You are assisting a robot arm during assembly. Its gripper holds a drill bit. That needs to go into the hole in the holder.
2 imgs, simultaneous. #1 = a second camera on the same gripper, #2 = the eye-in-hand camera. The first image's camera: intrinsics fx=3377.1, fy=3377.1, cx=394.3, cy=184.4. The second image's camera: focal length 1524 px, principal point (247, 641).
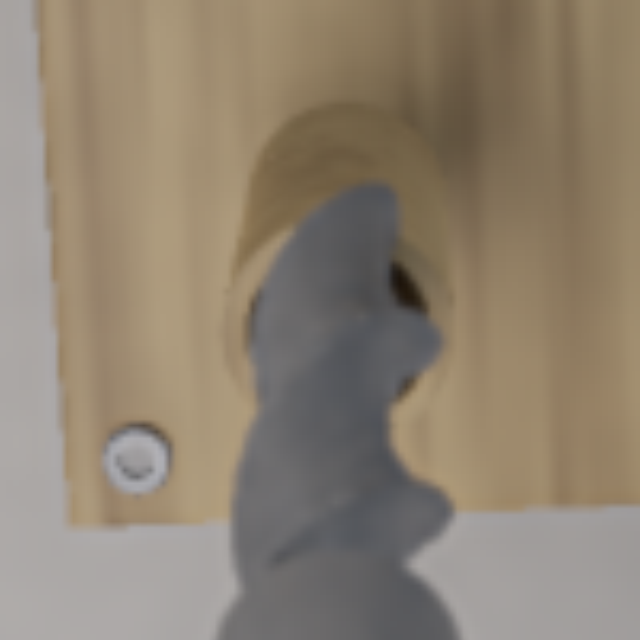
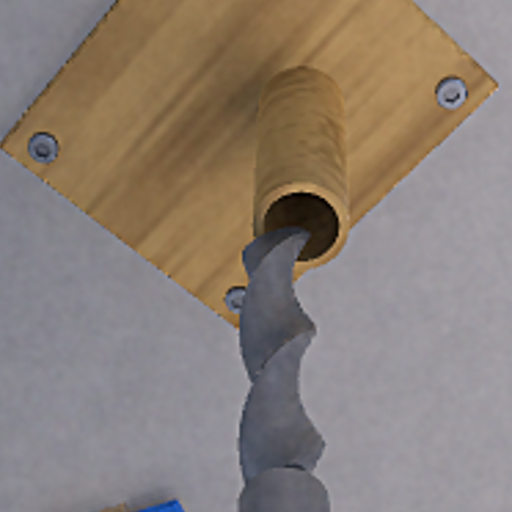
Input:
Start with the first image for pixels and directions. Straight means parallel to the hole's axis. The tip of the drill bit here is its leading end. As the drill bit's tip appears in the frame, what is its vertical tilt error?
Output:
Tip tilted up

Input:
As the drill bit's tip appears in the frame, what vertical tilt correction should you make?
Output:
Tip tilted down

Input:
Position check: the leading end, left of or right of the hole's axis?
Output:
right

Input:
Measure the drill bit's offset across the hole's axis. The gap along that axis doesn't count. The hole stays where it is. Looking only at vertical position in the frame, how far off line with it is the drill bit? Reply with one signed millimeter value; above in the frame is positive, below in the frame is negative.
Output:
+4.7 mm

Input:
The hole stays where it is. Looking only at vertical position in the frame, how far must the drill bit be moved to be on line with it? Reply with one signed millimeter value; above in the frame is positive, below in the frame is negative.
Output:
-4.7 mm
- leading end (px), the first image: (349, 260)
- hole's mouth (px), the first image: (338, 333)
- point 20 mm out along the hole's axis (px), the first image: (333, 424)
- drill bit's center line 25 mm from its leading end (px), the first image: (346, 389)
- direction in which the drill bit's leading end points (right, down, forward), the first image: [-0.01, -0.25, 0.97]
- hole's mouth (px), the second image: (300, 227)
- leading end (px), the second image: (275, 245)
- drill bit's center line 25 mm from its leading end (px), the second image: (278, 334)
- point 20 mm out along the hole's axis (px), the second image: (300, 301)
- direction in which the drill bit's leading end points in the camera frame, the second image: [0.00, -0.68, 0.74]
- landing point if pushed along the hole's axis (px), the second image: (275, 244)
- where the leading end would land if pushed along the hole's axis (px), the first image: (349, 259)
